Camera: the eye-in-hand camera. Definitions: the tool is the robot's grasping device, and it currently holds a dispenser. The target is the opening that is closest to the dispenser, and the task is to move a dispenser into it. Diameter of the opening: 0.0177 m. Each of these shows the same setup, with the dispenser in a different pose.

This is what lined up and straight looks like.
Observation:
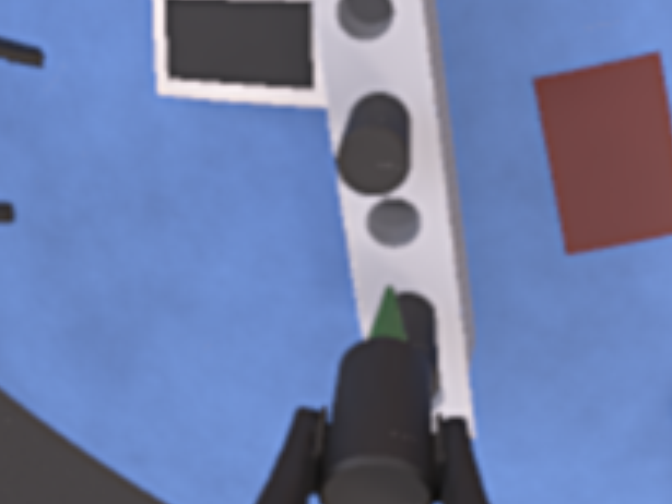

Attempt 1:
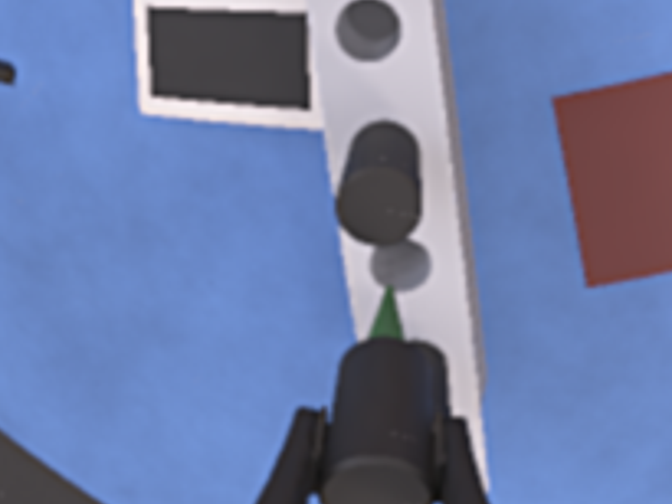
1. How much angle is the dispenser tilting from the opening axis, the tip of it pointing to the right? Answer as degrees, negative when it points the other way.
0

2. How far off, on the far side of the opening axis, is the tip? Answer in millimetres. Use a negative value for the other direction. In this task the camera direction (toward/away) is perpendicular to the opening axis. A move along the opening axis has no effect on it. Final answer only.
-1.2

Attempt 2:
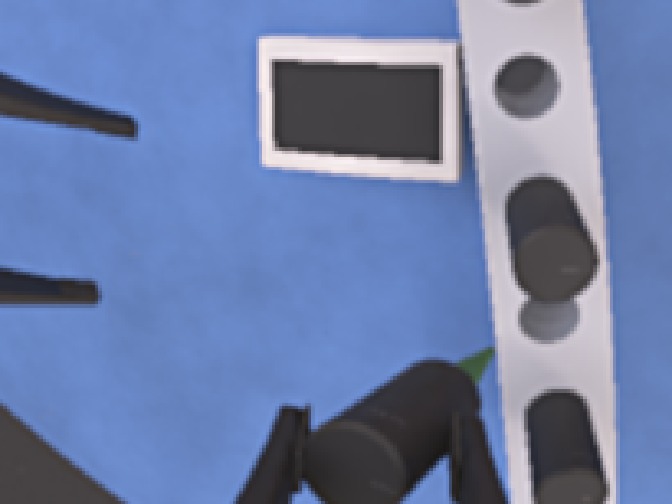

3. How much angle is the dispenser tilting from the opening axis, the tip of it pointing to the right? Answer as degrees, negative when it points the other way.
+16

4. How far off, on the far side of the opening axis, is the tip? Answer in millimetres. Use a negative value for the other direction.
-2.9

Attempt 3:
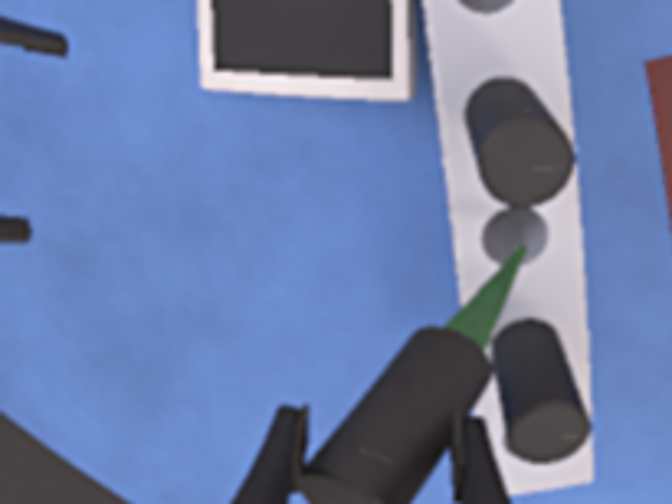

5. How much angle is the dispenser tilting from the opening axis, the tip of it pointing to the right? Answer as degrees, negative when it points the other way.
+31

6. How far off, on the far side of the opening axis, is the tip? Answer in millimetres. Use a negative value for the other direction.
-2.0

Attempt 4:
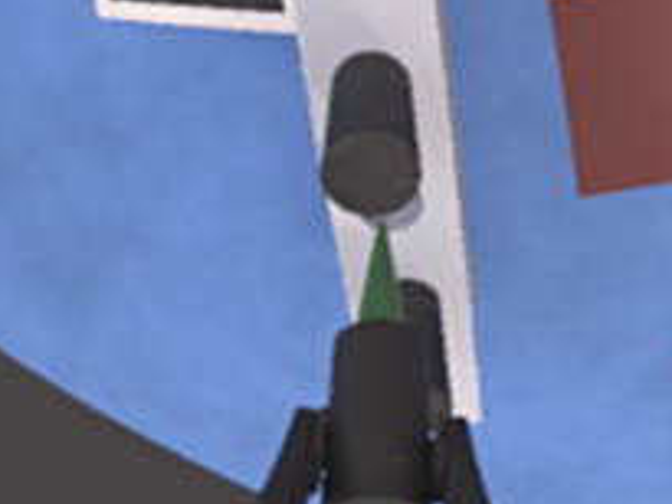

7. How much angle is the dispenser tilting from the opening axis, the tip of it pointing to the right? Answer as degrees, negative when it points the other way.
+1

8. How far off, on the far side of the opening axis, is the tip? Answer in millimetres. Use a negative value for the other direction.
+0.9

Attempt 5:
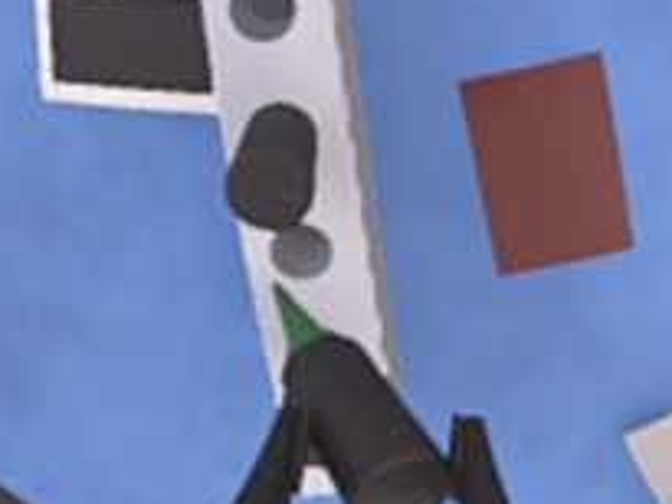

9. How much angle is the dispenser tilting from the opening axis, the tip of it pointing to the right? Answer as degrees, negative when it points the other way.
-18

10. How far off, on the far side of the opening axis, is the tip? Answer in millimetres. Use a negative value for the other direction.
+2.6

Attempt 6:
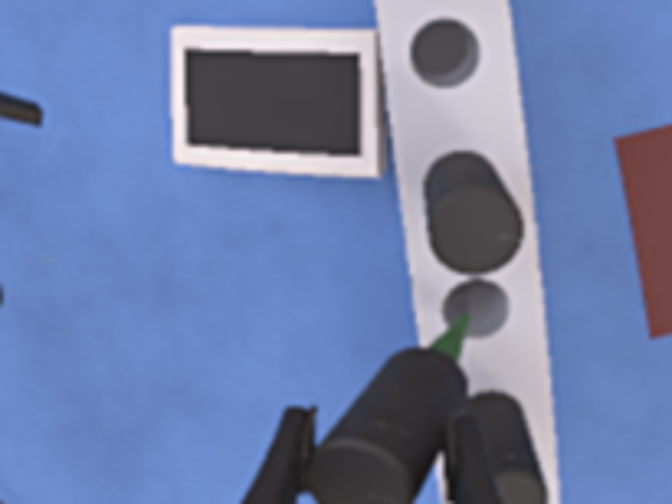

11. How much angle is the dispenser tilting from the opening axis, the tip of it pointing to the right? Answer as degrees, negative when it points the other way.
+16

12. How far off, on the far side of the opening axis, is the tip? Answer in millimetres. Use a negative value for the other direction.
+1.4

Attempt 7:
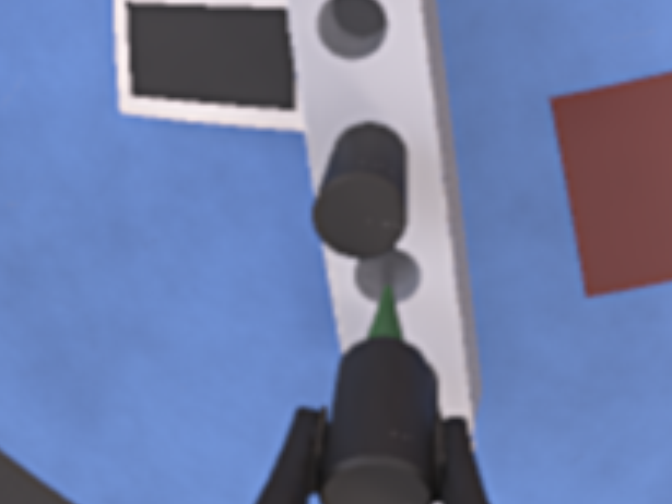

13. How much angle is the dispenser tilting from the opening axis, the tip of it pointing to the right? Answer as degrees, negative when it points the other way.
0

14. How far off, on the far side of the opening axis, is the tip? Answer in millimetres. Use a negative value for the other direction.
+1.6
